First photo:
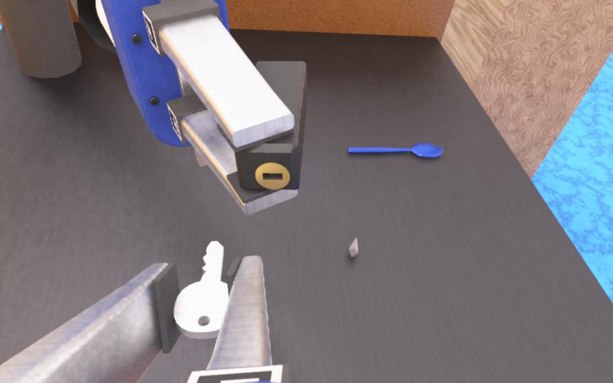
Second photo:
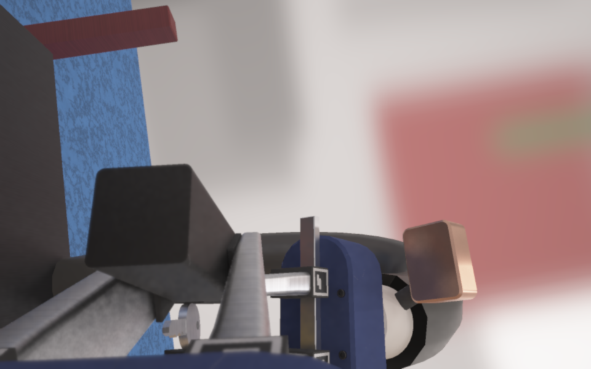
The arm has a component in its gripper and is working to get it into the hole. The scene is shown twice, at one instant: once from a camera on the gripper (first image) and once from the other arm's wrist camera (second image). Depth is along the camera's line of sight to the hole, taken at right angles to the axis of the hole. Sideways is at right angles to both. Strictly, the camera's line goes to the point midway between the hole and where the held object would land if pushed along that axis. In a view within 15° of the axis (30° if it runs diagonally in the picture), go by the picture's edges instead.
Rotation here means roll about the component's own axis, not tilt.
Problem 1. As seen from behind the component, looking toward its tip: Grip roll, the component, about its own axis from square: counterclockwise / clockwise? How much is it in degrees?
Clockwise, 6°

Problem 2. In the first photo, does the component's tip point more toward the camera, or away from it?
Away
